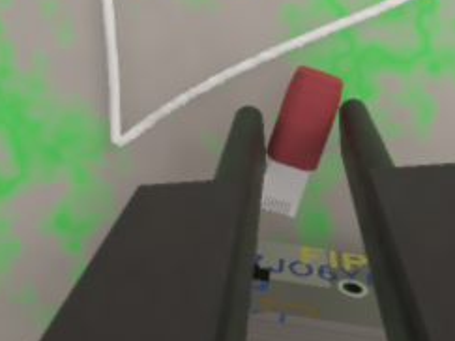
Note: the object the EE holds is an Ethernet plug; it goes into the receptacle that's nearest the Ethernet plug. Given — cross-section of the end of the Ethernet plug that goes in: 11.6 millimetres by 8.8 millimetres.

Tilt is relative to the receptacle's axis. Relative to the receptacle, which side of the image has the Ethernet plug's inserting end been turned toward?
Left
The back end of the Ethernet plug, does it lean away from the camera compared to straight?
No
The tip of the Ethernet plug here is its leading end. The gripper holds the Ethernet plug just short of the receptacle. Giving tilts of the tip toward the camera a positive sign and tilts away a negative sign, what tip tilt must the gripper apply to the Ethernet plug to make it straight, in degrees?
+2°
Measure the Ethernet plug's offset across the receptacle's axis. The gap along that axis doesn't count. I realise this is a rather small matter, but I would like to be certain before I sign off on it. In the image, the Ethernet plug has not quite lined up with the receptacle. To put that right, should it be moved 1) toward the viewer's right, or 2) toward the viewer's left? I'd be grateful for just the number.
2
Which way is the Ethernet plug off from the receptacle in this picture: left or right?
right
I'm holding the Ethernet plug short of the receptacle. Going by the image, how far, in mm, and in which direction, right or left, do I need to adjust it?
4.0 mm, left
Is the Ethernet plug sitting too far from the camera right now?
Yes
